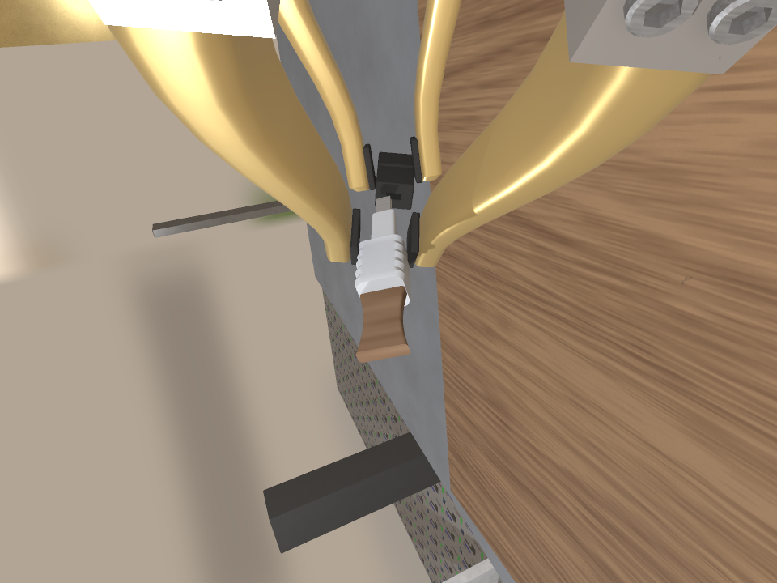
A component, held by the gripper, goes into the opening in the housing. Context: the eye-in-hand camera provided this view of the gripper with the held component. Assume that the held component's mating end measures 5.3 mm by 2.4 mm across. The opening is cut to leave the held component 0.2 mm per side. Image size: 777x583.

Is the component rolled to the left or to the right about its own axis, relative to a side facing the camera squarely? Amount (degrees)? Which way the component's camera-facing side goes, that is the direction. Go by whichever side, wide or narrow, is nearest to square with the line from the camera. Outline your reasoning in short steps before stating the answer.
Across its leading end, its midline runs from [377, 201] to [390, 198]
Square to the camera, that would run from [377, 199] to [391, 199]
So it's rolled about 16° to the left
Answer: 16° left
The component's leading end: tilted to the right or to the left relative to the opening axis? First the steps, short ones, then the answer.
Leading end at [384, 199]
50 mm back along its center line: [383, 288]
If it were straight, that would be at [377, 297]
The difference has a component of 5.6 px to the right
At about 3.39 px/mm, that's 5.6 / 3.39 = 1.7 mm
Its back end leans asin(1.7 / 50) = 2° that way, so its leading end points to the left
Answer: Left
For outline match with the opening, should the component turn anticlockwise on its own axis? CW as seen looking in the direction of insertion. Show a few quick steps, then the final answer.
Across its leading end, its midline runs from [377, 201] to [390, 198]
Matched to the opening, that would run from [377, 199] to [391, 200]
So it's rolled about 19° anticlockwise
Answer: No
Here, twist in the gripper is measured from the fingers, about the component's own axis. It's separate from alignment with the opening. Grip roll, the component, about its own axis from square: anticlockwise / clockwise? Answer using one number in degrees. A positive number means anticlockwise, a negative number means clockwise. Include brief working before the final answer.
Across its leading end, its midline runs from [377, 201] to [390, 198]
Square in the fingers, that would run from [377, 199] to [391, 200]
So it's rolled about 19° anticlockwise
Answer: +19
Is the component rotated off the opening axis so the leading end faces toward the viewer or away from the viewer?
Away
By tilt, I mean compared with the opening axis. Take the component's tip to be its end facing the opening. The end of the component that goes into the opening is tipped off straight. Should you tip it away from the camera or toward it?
toward
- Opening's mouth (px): [394, 196]
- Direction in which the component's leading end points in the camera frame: [0.00, -0.67, 0.74]
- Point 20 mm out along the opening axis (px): [392, 229]
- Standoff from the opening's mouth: 1.4 mm
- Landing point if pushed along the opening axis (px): [384, 197]
